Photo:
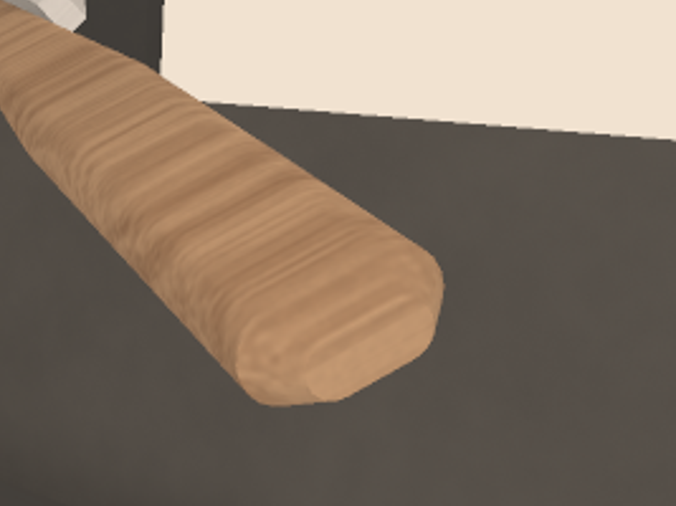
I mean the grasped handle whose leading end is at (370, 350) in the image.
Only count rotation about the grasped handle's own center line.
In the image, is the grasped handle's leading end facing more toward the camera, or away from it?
toward

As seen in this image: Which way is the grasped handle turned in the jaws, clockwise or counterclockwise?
clockwise
